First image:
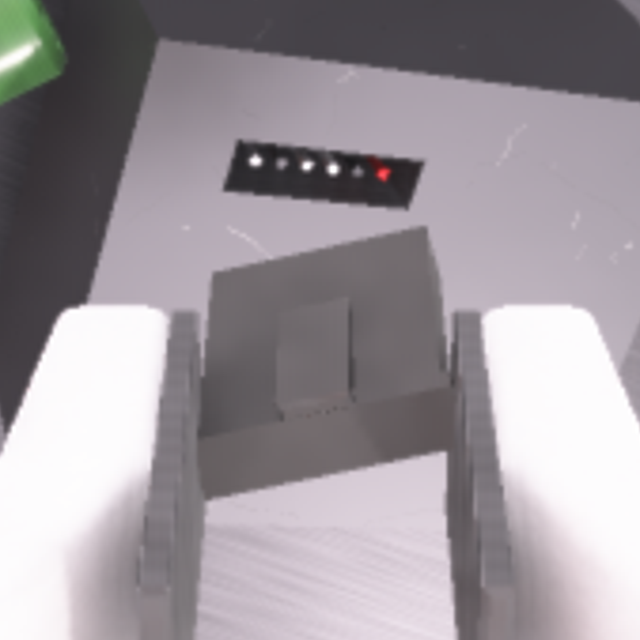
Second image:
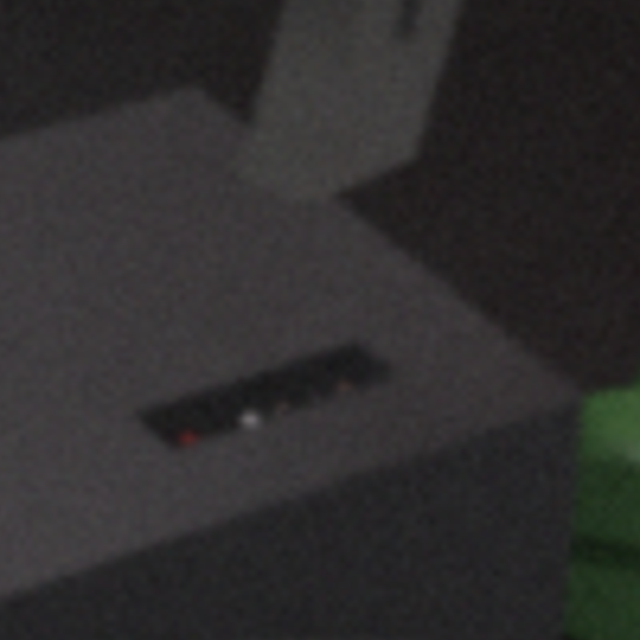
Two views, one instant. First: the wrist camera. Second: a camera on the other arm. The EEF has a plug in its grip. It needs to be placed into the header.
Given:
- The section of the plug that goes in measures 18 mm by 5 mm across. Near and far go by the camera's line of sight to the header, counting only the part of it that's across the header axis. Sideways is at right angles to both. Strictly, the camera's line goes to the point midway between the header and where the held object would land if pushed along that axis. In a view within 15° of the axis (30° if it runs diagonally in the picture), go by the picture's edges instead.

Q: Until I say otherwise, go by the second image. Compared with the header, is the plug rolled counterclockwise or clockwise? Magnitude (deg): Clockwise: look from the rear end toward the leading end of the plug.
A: counterclockwise, 31.0°
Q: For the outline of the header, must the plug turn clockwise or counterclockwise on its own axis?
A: clockwise
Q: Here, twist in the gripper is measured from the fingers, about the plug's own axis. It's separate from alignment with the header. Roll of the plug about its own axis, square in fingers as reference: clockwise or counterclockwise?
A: counterclockwise
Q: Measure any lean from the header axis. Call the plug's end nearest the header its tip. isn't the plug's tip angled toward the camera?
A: yes
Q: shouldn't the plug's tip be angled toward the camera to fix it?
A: no
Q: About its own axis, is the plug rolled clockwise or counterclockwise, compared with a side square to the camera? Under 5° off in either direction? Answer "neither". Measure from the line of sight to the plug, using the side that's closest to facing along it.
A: clockwise
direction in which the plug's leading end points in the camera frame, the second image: [-0.26, 0.87, 0.43]
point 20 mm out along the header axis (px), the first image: (399, 299)
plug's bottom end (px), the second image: (327, 171)
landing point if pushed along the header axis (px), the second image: (320, 370)
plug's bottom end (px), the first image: (326, 272)
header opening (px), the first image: (325, 175)
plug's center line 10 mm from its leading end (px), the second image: (368, 28)
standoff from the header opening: 15.5 mm
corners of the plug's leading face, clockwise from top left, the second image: (236, 183), (347, 134), (412, 161), (304, 211)
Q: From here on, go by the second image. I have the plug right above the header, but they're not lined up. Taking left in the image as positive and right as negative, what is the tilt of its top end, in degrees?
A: -13.8°
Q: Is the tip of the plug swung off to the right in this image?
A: No.
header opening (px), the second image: (267, 394)
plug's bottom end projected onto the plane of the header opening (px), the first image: (273, 177)
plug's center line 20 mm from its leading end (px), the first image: (326, 413)
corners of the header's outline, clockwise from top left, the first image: (237, 139), (425, 160), (408, 210), (221, 191)
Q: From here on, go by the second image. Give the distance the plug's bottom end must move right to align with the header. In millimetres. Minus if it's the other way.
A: -3.6
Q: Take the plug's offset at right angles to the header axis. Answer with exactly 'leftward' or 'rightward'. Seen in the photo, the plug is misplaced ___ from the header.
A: rightward
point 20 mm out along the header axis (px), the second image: (273, 132)
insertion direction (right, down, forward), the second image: [-0.01, 0.79, 0.61]
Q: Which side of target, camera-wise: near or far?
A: Far.
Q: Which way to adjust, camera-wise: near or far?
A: Near.
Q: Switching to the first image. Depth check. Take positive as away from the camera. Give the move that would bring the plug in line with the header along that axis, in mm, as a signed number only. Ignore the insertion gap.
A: +2.6
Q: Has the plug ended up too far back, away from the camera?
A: No
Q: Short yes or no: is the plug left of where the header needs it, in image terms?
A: Yes
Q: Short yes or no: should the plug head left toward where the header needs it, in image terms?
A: No
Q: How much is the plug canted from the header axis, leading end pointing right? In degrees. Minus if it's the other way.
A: +14.2
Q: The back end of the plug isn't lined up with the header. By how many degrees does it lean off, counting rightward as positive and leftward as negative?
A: -14.2°
